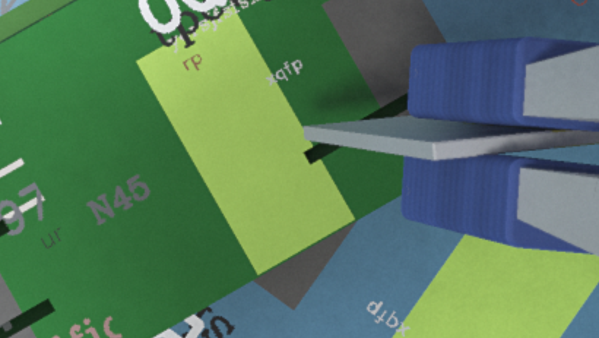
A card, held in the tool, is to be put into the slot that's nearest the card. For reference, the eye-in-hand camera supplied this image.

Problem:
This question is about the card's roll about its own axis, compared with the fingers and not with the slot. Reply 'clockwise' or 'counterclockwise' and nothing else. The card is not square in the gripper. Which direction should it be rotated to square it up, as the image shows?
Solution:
clockwise
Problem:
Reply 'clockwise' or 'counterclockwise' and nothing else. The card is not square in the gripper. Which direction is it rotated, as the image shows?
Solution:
counterclockwise
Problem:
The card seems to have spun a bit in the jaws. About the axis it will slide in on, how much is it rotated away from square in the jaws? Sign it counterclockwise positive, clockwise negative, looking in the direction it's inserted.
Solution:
10.7°
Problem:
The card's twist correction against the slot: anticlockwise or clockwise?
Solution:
The twist correction is anticlockwise.
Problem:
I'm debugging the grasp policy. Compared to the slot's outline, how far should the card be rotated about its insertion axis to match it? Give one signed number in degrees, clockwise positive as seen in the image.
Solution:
-23.9°
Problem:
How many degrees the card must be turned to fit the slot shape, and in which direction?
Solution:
23.9° counterclockwise
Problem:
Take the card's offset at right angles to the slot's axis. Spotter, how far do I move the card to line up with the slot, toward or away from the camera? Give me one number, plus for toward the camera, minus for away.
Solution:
-6.5 mm
